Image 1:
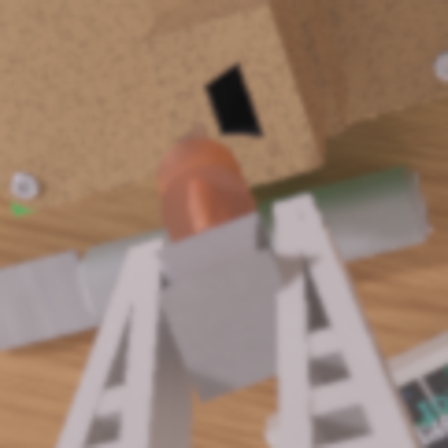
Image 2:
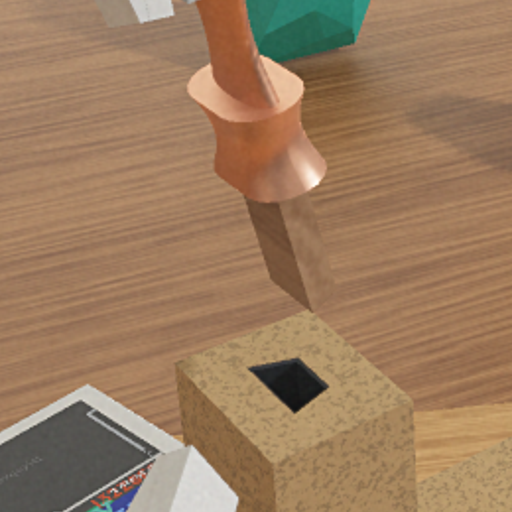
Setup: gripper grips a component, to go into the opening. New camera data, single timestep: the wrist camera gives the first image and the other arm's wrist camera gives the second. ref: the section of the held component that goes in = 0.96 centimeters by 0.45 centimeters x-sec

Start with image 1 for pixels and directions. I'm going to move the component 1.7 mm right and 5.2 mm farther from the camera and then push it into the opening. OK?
Not yet. That move goes the wrong way. Swing the component's tail end 9.1 degrees left and 6.6 degrees farther from the camera, pivoting on its tip. Shift the component 1.7 mm right and 5.2 mm closer to the camera. Then slide it straight in.
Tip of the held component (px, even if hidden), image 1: [199, 156]
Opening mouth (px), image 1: [231, 104]
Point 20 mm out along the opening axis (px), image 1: [215, 151]
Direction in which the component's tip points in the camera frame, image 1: [-0.08, -0.17, 0.98]
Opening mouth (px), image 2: [292, 381]
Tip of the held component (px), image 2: [307, 288]
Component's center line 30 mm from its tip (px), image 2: [244, 85]
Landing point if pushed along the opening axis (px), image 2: [312, 355]
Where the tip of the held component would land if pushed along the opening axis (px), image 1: [208, 133]

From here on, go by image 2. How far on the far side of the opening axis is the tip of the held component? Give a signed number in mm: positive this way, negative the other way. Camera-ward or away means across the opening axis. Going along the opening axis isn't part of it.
4.8

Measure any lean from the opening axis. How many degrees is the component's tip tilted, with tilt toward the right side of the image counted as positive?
10.1°
